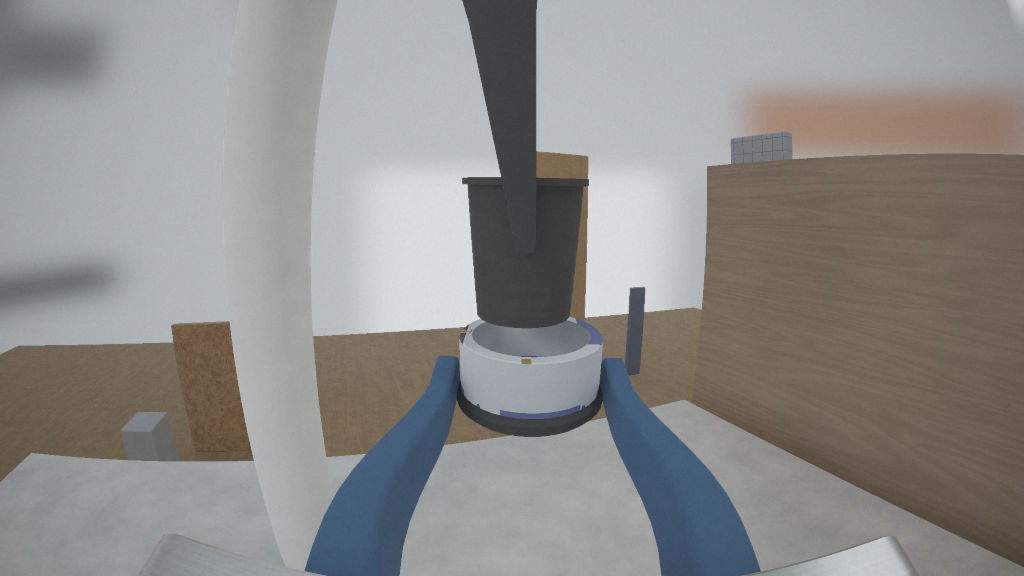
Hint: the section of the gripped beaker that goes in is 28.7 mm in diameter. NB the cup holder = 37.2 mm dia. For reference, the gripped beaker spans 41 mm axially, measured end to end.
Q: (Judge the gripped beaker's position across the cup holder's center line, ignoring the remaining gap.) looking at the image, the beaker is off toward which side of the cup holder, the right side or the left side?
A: the left side
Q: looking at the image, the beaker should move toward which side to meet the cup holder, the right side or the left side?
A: the right side
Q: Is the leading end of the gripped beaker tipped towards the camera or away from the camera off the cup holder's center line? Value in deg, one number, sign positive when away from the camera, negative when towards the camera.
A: 0
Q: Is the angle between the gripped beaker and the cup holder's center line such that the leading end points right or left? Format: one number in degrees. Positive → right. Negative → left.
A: 0
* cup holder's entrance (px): (531, 333)
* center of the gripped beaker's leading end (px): (523, 312)
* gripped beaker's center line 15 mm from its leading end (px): (524, 265)
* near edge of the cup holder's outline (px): (531, 357)
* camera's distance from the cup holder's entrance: 14.0 cm
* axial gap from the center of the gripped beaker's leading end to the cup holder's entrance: 6.8 mm
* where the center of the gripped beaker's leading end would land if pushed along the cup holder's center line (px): (523, 333)
